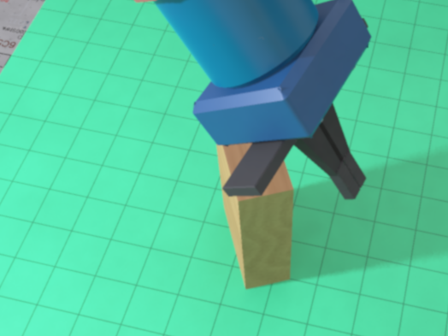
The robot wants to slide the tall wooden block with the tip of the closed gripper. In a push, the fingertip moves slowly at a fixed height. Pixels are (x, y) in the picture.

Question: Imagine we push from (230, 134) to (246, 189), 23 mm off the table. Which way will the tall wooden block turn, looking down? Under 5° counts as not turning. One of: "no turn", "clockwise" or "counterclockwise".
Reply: no turn
